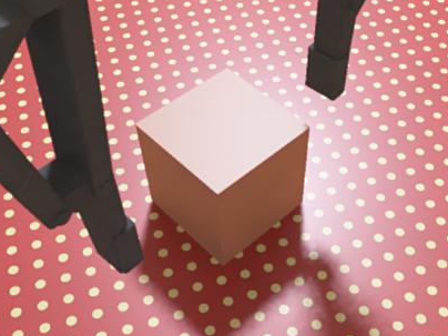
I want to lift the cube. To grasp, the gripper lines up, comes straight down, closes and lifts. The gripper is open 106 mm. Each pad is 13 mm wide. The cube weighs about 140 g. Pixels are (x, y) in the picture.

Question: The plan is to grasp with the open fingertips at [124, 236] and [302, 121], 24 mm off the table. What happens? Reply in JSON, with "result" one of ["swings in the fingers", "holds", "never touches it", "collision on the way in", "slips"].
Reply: {"result": "holds"}
